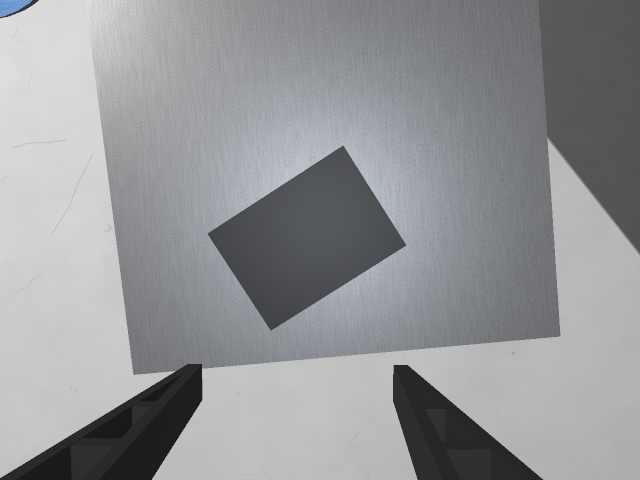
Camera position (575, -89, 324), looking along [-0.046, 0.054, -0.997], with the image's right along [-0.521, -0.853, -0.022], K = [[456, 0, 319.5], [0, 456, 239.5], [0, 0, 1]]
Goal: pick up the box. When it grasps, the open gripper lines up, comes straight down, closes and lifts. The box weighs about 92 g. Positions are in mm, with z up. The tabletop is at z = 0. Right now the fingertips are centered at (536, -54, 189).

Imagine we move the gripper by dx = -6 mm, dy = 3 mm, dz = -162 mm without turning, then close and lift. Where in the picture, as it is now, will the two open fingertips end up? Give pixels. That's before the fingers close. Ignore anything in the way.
(271, 298) and (359, 298)

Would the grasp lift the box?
No.

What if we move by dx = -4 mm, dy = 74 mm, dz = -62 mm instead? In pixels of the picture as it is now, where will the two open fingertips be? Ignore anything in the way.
(107, 420) and (236, 421)

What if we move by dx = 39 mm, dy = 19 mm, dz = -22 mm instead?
(117, 292) and (281, 292)
